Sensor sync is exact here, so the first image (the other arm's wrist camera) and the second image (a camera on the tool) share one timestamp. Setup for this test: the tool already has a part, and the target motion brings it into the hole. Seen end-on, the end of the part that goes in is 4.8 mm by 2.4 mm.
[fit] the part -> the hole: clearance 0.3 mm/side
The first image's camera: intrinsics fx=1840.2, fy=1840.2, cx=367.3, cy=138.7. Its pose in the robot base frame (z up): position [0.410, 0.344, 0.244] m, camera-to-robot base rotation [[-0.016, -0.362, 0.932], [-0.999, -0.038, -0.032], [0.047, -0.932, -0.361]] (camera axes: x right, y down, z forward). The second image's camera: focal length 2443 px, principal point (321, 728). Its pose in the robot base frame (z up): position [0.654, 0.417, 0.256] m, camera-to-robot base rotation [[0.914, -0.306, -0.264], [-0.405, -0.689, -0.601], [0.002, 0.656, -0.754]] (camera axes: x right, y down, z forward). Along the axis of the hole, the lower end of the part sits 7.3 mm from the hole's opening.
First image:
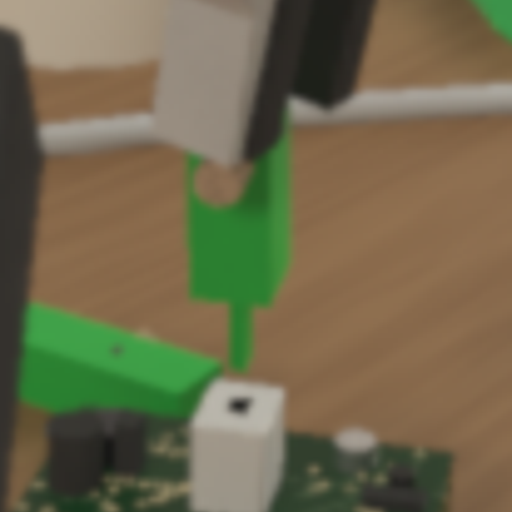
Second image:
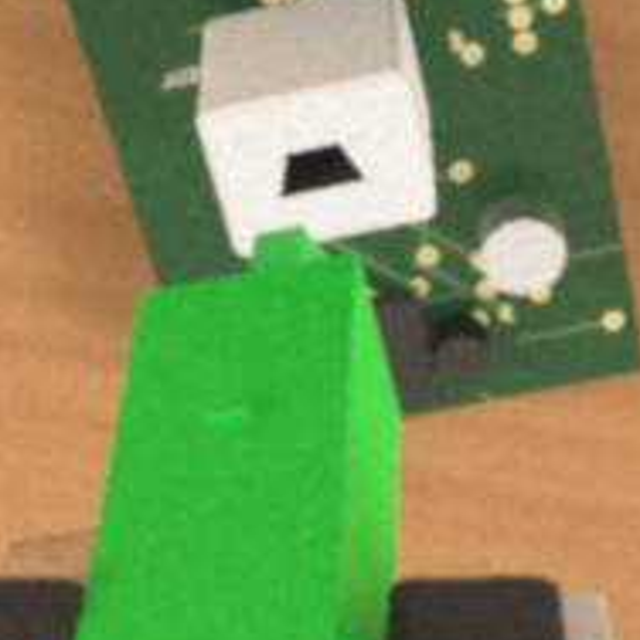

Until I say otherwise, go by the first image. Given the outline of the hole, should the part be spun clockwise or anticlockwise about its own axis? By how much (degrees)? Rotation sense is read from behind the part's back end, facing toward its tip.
0°
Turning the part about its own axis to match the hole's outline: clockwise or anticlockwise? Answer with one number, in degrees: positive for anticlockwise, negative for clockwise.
0
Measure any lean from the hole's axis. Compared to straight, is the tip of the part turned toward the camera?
No
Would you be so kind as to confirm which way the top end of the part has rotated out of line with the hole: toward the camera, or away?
Toward
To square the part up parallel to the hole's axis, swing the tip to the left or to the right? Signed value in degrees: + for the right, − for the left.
-1
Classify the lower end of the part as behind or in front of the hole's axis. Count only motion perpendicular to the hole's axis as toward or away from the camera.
In front
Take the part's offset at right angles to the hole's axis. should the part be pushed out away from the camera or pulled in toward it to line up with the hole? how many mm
pushed out away from the camera, 2 mm
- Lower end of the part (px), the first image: (240, 364)
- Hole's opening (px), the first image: (239, 405)
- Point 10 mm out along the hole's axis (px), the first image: (240, 338)
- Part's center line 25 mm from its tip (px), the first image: (239, 189)
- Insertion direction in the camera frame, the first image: [-0.05, 0.93, 0.36]
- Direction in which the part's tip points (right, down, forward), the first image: [-0.02, 0.92, 0.39]
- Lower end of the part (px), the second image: (283, 245)
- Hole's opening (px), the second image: (317, 169)
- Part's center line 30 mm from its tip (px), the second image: (252, 549)
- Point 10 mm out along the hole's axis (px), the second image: (317, 253)
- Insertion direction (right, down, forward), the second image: [0.00, -0.66, 0.75]
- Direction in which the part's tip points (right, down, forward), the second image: [0.04, -0.65, 0.76]
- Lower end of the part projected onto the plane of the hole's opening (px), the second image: (284, 184)
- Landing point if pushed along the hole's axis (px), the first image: (239, 413)
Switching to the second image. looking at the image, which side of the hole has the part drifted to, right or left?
left
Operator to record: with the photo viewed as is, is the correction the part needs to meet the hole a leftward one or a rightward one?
Rightward
